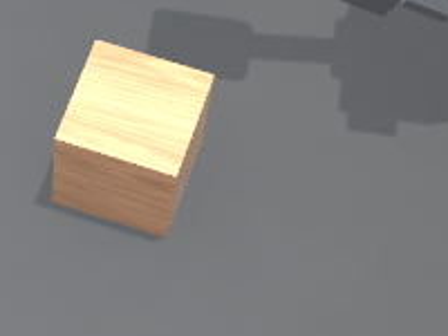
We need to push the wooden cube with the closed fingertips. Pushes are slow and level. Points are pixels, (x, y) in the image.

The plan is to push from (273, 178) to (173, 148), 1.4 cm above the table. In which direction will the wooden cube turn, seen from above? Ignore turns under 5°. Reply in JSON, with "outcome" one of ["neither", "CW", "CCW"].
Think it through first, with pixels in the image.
In the image, it goes mostly left.
The center of mass is at (131, 139). Projected to the push's height, it's at (129, 155).
The push's line passes above the center of mass.
Pushing left, above the center of mass, turns it counterclockwise.
Answer: {"outcome": "CCW"}
